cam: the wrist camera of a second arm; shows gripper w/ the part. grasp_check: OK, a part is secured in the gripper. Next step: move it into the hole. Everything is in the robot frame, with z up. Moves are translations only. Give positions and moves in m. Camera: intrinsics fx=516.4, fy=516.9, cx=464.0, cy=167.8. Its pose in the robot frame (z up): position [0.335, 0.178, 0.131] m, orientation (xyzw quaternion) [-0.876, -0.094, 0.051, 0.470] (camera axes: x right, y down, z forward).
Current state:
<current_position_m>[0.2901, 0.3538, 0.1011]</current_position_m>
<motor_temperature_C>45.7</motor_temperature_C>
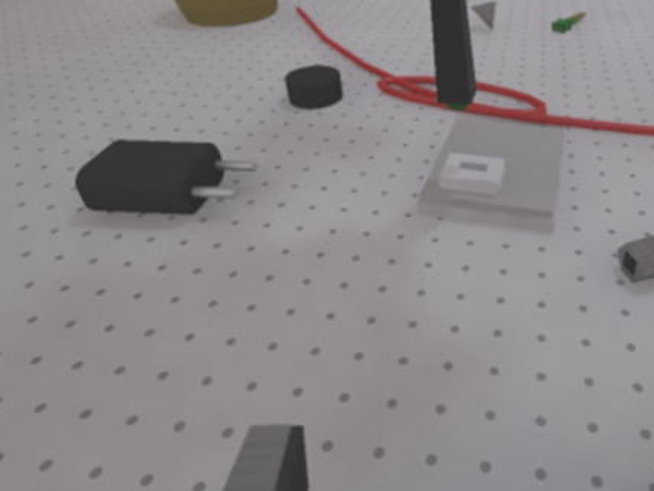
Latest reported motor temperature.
45.7 C
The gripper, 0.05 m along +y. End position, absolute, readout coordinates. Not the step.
[0.2901, 0.4038, 0.1011]
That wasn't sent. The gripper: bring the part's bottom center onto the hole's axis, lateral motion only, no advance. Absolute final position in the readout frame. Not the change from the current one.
[0.2970, 0.3497, 0.1011]
